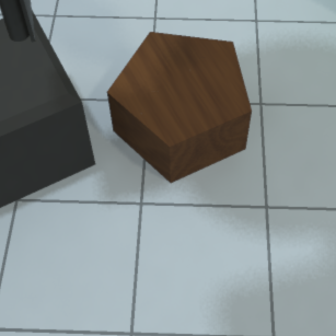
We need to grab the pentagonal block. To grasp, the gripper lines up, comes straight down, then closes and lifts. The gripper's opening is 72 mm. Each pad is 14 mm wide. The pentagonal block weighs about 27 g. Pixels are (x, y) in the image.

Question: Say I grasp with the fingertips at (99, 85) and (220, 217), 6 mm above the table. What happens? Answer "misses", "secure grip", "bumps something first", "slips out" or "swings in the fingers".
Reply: secure grip
